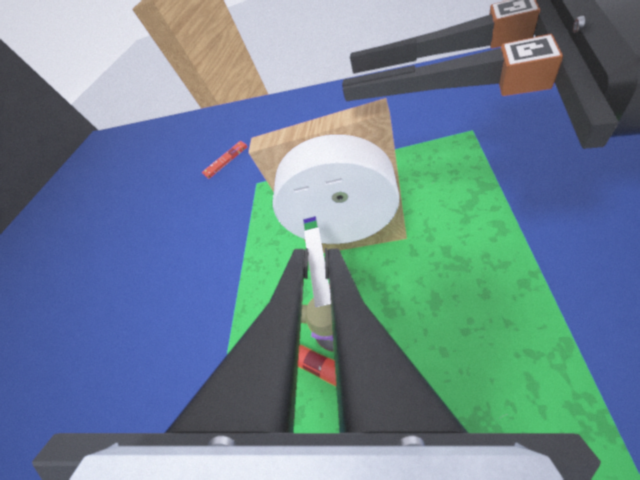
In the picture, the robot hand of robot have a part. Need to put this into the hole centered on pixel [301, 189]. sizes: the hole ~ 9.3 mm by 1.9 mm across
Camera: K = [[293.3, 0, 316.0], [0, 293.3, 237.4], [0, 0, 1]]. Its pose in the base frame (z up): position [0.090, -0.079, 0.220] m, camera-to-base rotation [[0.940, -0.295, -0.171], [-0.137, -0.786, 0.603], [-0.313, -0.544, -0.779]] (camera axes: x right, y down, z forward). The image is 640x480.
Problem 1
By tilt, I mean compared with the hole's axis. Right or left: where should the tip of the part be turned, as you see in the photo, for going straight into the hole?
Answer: right
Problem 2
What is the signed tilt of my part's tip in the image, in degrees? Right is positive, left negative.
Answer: -7°
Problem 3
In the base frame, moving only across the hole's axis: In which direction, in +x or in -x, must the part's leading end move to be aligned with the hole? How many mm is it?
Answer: 0.5 mm -x
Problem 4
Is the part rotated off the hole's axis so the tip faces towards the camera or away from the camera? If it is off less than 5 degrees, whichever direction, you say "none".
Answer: away
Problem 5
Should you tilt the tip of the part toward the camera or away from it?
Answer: toward
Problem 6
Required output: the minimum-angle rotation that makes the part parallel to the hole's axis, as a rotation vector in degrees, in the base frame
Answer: [5, -1, -9]
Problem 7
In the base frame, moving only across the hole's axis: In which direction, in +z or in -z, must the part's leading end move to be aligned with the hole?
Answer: +z
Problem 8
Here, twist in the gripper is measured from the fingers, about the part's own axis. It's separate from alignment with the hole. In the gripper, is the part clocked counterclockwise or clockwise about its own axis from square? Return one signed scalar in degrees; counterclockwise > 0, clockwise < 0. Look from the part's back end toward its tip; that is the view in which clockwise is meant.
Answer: 13
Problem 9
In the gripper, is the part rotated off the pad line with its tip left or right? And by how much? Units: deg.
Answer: 7 degrees left
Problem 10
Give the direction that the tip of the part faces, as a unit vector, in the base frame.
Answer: [-0.02, 1.00, -0.08]
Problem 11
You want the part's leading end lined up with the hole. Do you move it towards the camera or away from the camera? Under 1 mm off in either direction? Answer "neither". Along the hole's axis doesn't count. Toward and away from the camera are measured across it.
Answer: towards
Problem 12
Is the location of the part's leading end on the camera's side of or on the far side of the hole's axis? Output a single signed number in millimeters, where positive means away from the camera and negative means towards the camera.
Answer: 12.4
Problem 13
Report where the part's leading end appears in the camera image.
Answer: [309, 217]
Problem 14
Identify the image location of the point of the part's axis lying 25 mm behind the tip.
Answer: [314, 249]
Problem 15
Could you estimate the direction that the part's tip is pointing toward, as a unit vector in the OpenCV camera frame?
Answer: [-0.13, -0.73, 0.67]
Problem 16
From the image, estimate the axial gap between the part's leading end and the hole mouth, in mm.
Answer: 11.2
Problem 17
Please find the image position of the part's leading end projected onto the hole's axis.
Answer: [300, 203]
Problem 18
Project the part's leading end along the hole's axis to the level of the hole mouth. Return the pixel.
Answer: [309, 203]
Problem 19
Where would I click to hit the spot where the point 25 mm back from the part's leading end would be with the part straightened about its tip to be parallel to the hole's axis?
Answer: [308, 253]
